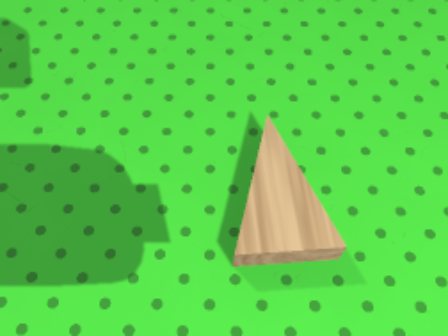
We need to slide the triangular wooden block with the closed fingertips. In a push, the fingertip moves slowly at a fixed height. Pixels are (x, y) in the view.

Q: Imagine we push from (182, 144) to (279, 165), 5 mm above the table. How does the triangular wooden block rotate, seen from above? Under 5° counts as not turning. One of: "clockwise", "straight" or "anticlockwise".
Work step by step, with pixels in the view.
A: In the view, it goes mostly right.
The center of mass is at (279, 207). Projected to the push's height, it's at (278, 211).
The push's line passes above the center of mass.
Pushing right, above the center of mass, turns it clockwise.
Answer: clockwise
